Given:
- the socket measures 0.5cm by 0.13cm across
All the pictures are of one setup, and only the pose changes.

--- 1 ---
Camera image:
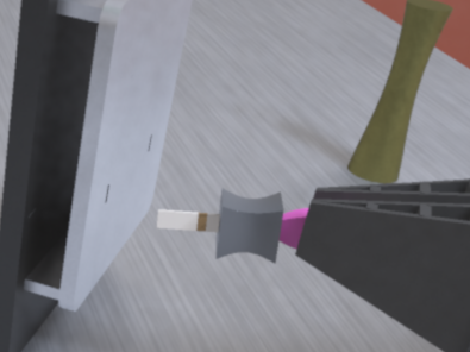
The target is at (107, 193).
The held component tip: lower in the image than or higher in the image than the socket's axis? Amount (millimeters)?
lower, 2.6 mm

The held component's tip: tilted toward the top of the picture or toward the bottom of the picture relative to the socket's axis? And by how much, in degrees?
down, 11°

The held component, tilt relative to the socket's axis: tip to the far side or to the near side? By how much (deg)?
near side, 9°

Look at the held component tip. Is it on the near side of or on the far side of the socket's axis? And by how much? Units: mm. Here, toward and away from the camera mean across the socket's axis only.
near side, 4.6 mm

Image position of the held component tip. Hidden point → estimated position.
(157, 218)

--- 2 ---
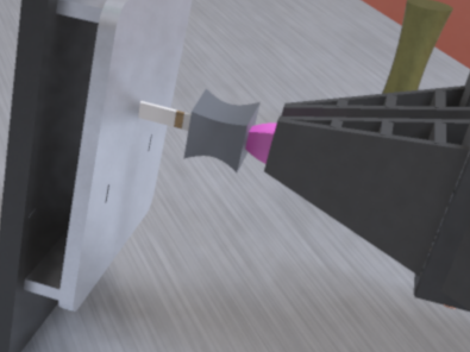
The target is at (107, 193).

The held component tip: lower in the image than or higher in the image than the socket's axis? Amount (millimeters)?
higher, 21.7 mm

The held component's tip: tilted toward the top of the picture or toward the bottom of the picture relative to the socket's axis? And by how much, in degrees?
up, 1°

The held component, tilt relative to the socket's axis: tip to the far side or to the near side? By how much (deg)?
far side, 1°

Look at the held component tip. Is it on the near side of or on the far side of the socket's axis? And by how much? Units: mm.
far side, 10.3 mm

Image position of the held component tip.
(139, 109)

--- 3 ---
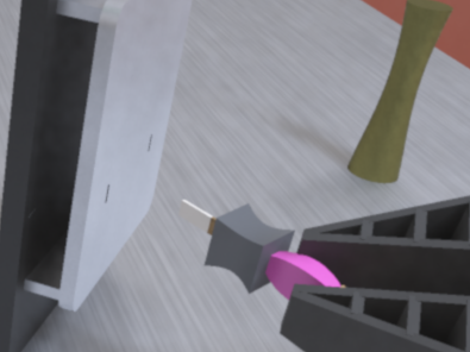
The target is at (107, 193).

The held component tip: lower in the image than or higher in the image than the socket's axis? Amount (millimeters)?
higher, 1.5 mm

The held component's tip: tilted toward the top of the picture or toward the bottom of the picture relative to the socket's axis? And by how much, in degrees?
up, 14°

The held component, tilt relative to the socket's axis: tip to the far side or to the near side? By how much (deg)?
far side, 23°

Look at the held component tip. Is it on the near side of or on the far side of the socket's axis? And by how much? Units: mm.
far side, 3.6 mm

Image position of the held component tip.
(180, 207)

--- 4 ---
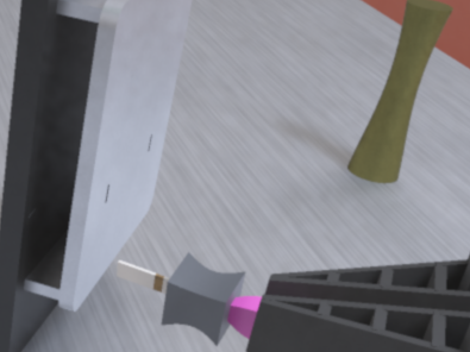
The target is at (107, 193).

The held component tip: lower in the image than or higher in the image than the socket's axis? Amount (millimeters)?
lower, 16.3 mm

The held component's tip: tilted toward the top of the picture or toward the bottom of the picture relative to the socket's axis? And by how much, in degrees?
up, 3°

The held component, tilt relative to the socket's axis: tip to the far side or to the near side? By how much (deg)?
far side, 6°

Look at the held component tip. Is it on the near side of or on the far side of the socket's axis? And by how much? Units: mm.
near side, 12.7 mm

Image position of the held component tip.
(117, 268)

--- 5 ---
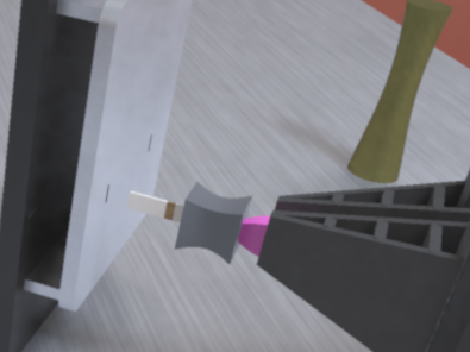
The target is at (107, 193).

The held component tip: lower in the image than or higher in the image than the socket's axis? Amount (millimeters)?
0.0 mm

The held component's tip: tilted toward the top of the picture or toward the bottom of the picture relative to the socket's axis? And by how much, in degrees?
0°

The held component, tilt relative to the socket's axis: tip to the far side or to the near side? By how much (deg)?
0°

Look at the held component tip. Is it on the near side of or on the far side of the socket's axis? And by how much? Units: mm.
0.0 mm

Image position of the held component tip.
(129, 199)

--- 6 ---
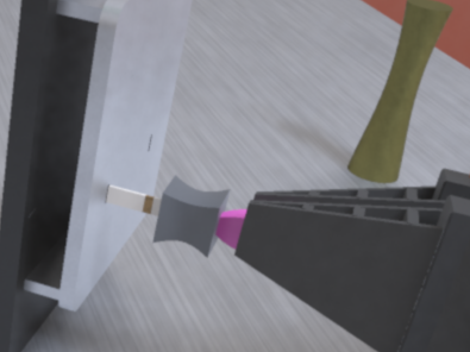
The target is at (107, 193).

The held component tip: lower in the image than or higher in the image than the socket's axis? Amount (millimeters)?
higher, 0.1 mm

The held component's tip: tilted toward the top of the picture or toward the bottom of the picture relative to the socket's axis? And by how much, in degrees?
0°

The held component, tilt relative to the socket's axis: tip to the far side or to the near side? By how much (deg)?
0°

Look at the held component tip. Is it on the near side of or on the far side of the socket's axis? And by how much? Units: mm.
near side, 0.2 mm

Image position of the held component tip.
(107, 193)

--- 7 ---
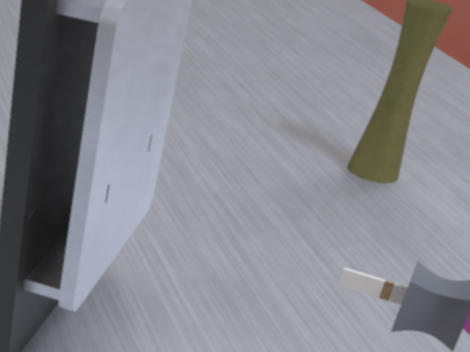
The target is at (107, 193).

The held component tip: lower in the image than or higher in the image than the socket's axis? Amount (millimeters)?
lower, 4.2 mm

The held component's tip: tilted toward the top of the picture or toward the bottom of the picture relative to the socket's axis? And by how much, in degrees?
up, 2°

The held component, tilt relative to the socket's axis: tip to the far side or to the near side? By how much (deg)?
far side, 5°

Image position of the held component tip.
(341, 276)
